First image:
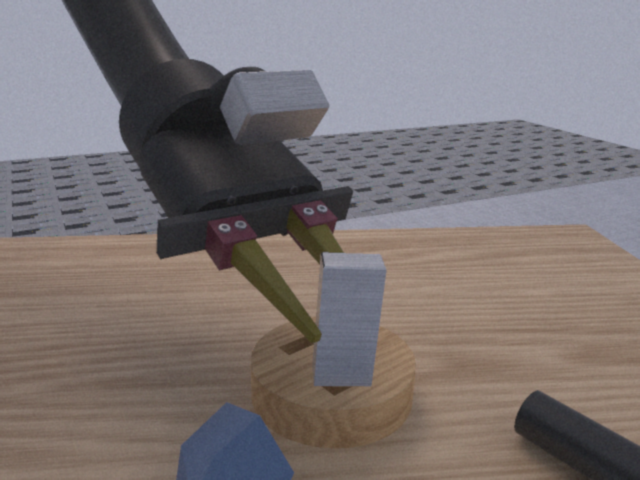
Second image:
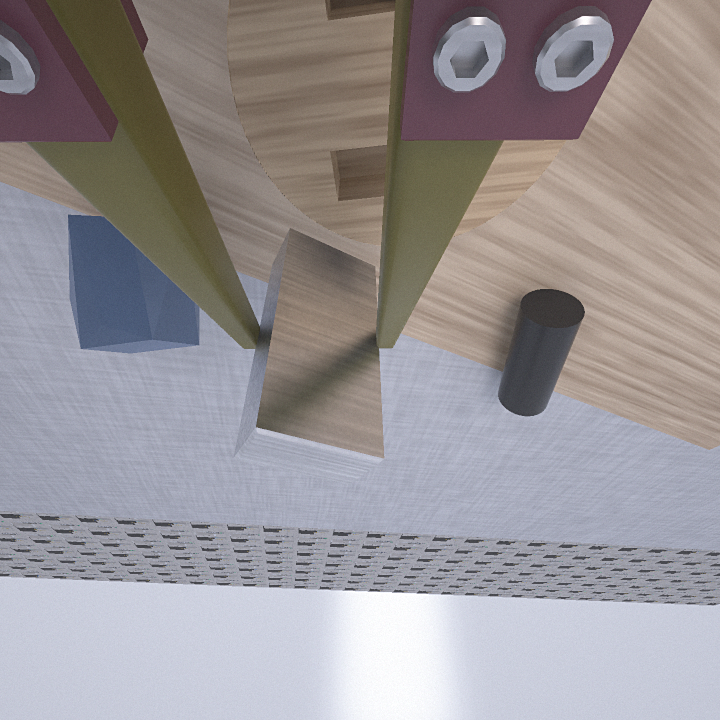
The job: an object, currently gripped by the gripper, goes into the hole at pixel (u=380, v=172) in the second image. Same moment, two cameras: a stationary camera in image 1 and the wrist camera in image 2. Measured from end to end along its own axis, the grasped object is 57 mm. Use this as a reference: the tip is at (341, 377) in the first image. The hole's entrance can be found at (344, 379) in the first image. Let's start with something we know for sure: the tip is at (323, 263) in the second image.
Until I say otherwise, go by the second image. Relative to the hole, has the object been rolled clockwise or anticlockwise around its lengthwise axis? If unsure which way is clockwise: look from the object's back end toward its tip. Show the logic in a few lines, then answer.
Across its tip, its midline runs from (283, 246) to (361, 280)
Matched to the hole, that would run from (282, 267) to (366, 259)
So it's rolled about 36° clockwise
Answer: clockwise
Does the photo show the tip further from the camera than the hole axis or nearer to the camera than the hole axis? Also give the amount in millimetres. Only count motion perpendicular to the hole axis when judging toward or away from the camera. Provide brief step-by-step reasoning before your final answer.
The second image: tip at (323, 263), hole at (380, 172)
The first image: tip at (341, 377), hole at (344, 379)
Let g be the gap along the axis, d the offset away from the second image's camera, and s the offset to the right in the second image
s ≈ -14.4 mm
In the second image it looks 21.1 mm out along the axis: 0.39 g + 0.91 d + 0.14 s = 21.1
In the first image it looks 0.5 mm out along the axis: 0.82 g - 0.48 d + 0.33 s = 0.5
Solving: g = 17.0 mm, d = 18.1 mm
Answer: 18.1 mm further
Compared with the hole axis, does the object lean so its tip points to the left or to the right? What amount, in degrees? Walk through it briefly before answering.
Tip at (323, 263)
50 mm back along its center line: (311, 426)
If it were straight, that would be at (307, 417)
The difference has a component of 3.8 px to the right
At about 5.22 px/mm, that's 3.8 / 5.22 = 0.7 mm
Its back end leans asin(0.7 / 50) = 1° that way, so its tip points to the left
Answer: 1° left
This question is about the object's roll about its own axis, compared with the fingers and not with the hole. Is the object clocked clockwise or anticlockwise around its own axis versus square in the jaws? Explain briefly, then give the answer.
Across its tip, its midline runs from (283, 246) to (361, 280)
Square in the fingers, that would run from (281, 264) to (366, 263)
So it's rolled about 29° clockwise
Answer: clockwise
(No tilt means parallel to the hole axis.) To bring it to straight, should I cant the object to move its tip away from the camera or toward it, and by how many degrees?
Tip away from the camera, 4°
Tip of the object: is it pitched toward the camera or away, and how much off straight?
Toward, 4°
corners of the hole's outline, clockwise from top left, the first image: (315, 382), (354, 363), (373, 376), (334, 396)
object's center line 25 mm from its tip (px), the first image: (346, 329)
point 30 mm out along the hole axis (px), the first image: (347, 324)
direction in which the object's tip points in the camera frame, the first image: [-0.07, 0.90, 0.42]
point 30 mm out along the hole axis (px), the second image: (384, 231)
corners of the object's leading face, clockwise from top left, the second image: (291, 229), (371, 265), (351, 293), (275, 262)
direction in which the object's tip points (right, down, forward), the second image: [-0.01, -0.78, 0.63]
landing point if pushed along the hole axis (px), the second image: (327, 231)
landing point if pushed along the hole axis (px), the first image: (339, 409)
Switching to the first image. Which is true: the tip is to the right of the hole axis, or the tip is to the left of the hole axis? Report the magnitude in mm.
1.6 mm left
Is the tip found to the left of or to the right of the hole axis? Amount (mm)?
1.6 mm left
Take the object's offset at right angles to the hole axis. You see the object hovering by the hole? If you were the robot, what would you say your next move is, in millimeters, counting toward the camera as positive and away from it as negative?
-23.1 mm
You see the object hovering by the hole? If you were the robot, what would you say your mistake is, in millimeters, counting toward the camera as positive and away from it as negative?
+23.1 mm
